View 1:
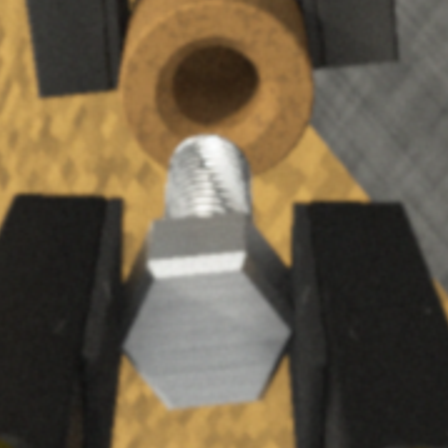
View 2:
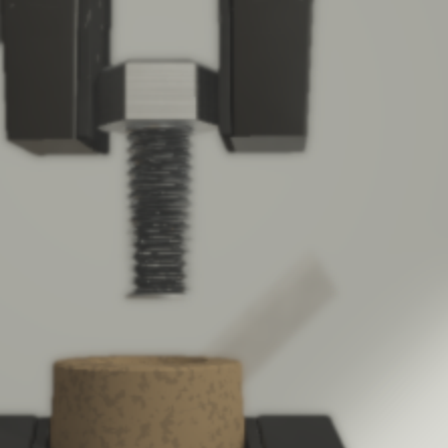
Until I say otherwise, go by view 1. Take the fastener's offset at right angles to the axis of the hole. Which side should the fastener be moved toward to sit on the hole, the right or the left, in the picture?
right
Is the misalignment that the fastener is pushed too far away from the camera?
Yes
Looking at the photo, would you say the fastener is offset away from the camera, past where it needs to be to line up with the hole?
Yes
